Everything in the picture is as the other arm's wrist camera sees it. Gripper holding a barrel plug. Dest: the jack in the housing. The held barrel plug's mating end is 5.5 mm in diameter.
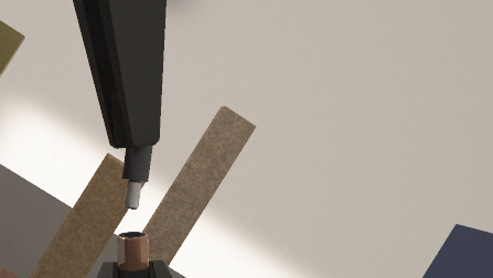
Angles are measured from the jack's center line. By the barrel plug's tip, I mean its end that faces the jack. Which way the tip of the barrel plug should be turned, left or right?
It should be turned to the right.
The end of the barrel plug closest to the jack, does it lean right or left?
It leans left.
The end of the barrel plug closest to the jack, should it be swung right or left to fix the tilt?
It should be swung right.
